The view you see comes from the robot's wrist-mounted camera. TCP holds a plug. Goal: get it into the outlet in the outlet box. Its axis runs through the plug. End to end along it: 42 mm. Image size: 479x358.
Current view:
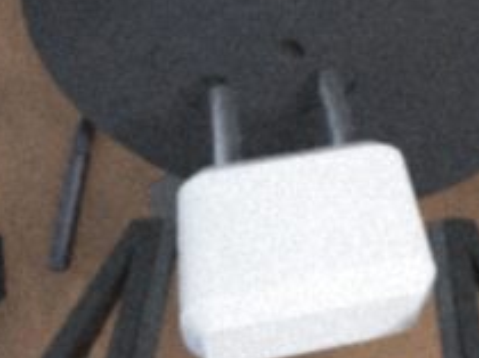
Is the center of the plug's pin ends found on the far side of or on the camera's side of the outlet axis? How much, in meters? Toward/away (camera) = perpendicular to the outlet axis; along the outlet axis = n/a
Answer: 0.0029 m to the camera's side
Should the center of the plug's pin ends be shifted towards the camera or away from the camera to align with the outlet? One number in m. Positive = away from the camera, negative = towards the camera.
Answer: 0.0029
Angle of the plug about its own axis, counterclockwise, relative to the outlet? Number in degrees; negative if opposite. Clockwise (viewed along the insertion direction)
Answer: -38.8
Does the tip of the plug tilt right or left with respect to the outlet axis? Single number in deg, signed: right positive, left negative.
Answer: -18.6
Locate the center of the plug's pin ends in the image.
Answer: (276, 82)
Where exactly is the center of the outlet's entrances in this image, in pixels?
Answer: (251, 68)
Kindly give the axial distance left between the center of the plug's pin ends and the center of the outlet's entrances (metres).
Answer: 0.0038
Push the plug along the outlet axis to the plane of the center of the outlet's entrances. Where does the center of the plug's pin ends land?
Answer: (280, 66)
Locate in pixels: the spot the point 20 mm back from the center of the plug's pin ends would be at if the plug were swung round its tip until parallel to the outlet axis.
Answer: (249, 182)
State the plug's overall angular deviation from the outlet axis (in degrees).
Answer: 19.1
